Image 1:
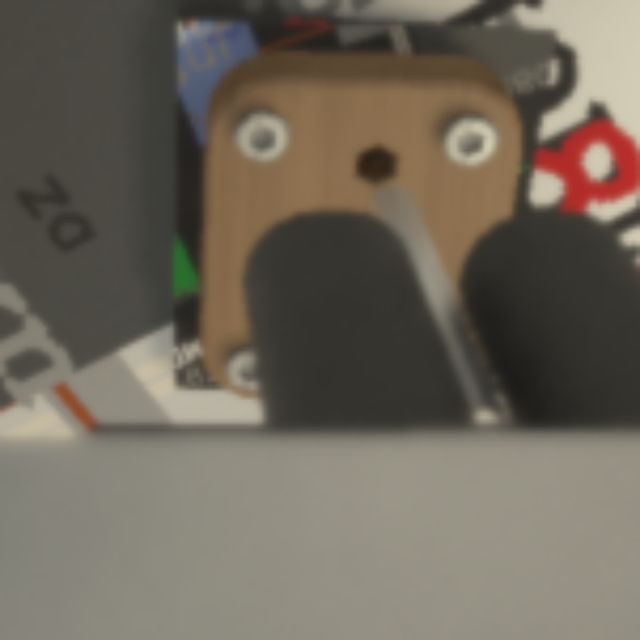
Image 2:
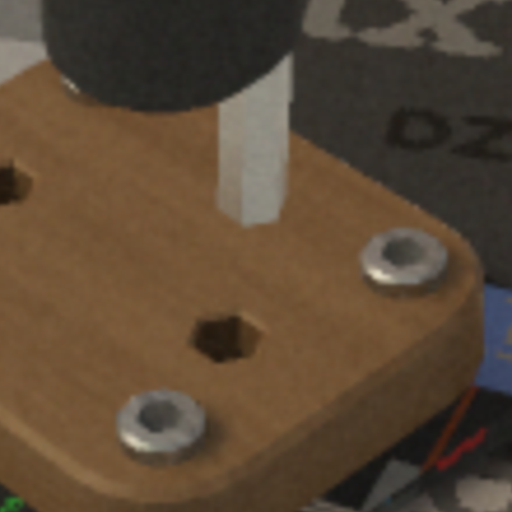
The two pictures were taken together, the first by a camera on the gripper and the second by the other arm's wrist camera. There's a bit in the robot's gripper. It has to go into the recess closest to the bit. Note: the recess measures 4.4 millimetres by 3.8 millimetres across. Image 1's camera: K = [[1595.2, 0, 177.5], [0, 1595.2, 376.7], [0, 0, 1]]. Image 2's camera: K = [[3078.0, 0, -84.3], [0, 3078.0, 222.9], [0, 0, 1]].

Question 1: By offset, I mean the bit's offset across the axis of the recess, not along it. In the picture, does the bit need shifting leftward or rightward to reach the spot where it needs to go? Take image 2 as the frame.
It needs shifting leftward.

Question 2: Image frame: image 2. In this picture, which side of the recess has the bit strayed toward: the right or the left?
It has strayed toward the right.

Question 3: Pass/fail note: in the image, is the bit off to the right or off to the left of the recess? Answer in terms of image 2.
Off to the right

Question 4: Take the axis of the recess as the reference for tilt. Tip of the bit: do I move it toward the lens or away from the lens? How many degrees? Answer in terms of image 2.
Toward the lens, 8.2°

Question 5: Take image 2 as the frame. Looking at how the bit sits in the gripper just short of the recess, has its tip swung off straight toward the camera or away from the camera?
Its tip has swung 8.2° away from the camera.

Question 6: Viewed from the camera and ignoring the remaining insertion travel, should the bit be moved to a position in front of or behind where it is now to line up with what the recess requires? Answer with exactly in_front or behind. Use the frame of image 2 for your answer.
behind

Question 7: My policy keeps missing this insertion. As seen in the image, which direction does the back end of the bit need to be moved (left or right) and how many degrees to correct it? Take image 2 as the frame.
Left, 3.3 degrees

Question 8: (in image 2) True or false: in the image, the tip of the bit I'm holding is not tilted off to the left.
False
